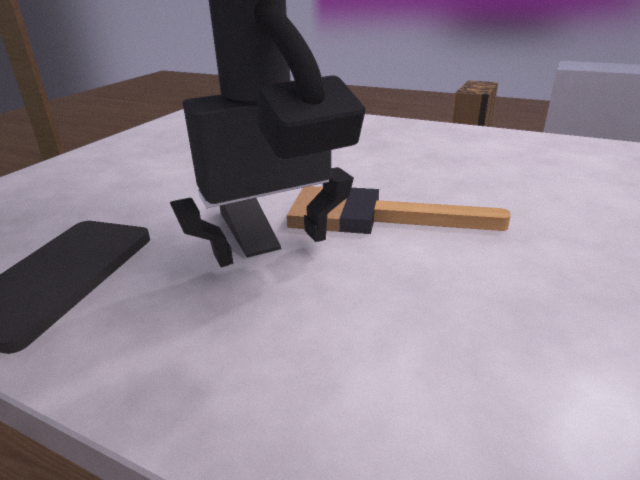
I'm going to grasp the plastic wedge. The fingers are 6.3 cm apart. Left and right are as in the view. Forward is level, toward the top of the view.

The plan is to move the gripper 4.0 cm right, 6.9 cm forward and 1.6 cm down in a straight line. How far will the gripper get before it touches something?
About 2.2 cm
